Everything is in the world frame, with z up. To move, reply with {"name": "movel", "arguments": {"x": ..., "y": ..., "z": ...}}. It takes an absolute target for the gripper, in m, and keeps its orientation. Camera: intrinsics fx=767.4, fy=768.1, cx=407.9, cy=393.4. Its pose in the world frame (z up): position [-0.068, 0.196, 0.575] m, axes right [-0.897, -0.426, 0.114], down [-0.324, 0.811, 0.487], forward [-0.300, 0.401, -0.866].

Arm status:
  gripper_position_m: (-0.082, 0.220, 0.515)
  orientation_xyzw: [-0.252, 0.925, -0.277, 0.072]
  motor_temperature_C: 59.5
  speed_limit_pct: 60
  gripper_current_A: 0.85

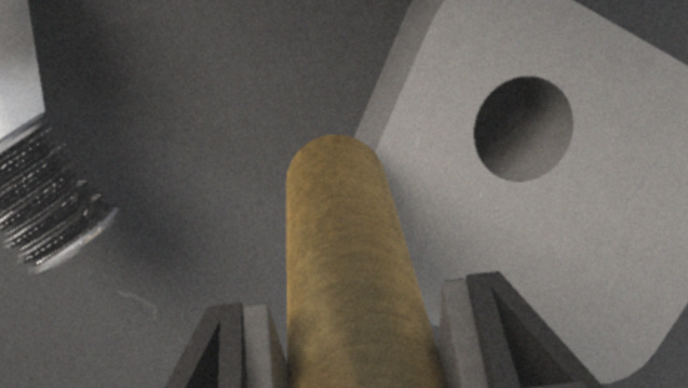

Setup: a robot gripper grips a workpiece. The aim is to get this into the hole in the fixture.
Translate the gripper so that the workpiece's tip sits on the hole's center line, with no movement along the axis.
{"name": "movel", "arguments": {"x": -0.103, "y": 0.203, "z": 0.515}}
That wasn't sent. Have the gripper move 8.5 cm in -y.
{"name": "movel", "arguments": {"x": -0.082, "y": 0.135, "z": 0.515}}
